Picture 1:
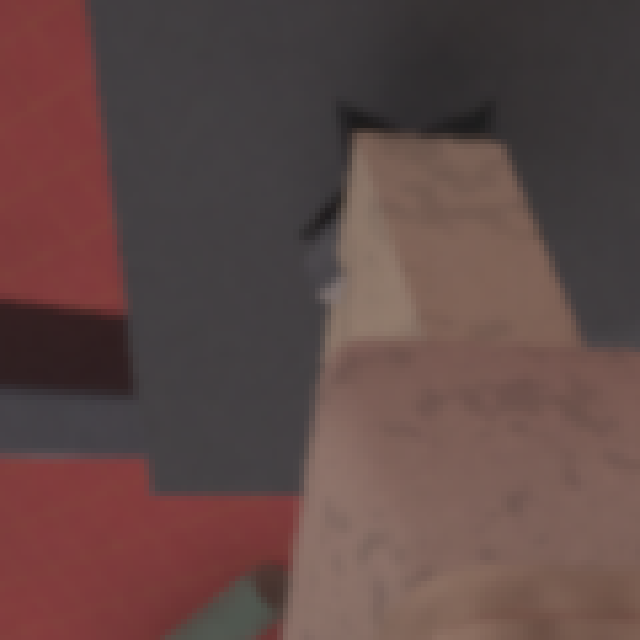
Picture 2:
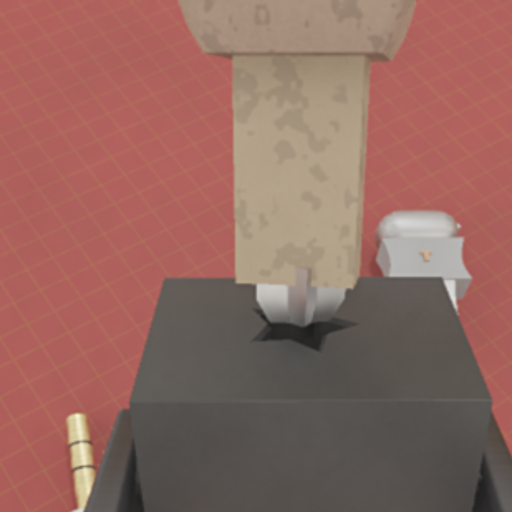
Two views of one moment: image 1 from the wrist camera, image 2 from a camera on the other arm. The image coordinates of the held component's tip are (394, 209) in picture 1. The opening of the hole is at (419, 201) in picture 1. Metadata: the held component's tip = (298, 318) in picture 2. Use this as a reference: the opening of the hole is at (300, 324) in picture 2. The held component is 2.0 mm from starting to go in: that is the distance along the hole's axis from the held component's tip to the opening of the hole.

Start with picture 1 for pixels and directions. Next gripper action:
Swing the held component's tail end 12° to the left, pivoting on its tip. Roll it 11° anticlockwise, as seen from its tail end. Shift the held component 1.9 mm to the right. Then slide it straight in.
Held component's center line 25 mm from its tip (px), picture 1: (454, 385)
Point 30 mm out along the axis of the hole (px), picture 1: (402, 413)
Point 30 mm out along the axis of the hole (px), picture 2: (302, 146)
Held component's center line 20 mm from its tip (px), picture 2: (300, 196)
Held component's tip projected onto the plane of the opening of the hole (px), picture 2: (298, 329)
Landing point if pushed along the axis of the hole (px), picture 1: (395, 196)
